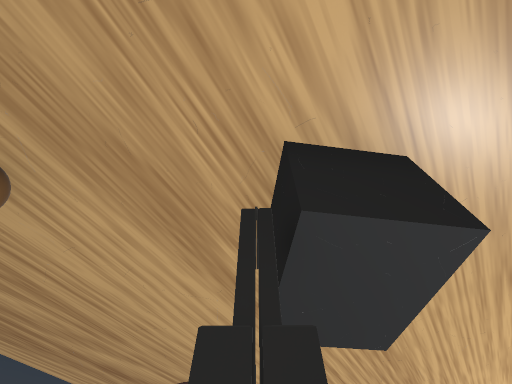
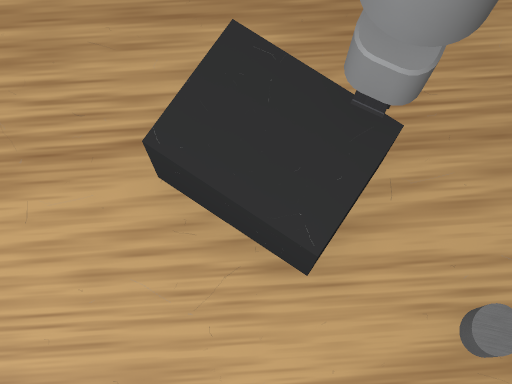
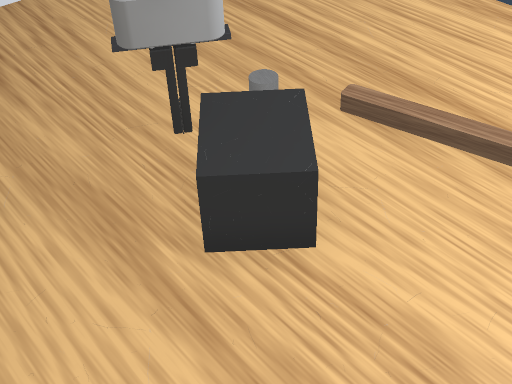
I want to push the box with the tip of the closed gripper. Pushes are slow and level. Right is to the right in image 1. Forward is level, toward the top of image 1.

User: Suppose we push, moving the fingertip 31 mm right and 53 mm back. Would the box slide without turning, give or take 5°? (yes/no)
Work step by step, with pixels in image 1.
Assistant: The push goes from [256, 221] to [300, 278].
In image 1, it goes mostly down.
The center of mass is at [336, 247]. Projected to the push's height, it's at [344, 271].
The push's line passes left of the center of mass.
Pushing down, left of the center of mass, turns it counterclockwise.
Answer: no

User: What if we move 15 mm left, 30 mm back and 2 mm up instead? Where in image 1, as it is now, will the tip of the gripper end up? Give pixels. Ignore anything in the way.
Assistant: [233, 258]

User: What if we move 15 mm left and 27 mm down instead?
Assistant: [234, 195]
